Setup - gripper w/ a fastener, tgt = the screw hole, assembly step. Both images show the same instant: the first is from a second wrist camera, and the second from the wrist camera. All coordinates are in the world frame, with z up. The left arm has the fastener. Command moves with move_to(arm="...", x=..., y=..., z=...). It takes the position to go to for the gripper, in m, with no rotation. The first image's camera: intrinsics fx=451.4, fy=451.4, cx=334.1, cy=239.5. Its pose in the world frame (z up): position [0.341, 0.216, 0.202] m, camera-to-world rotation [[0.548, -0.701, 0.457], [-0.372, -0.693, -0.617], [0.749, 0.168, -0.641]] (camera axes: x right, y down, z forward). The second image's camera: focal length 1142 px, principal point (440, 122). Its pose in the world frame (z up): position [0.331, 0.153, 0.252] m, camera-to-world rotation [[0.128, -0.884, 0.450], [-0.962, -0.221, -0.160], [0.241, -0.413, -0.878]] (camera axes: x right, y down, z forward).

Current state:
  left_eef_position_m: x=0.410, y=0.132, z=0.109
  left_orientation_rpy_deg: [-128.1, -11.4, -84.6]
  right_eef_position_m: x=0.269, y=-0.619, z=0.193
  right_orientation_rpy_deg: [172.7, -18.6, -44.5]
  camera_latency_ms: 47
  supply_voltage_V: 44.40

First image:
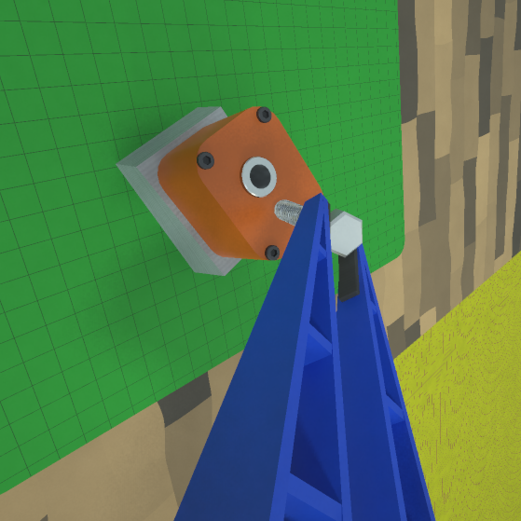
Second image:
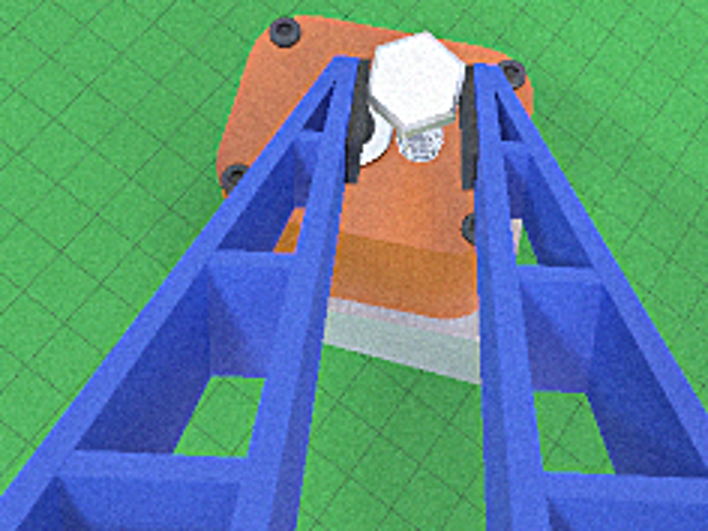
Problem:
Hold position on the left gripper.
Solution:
move_to(arm="left", x=0.410, y=0.132, z=0.109)
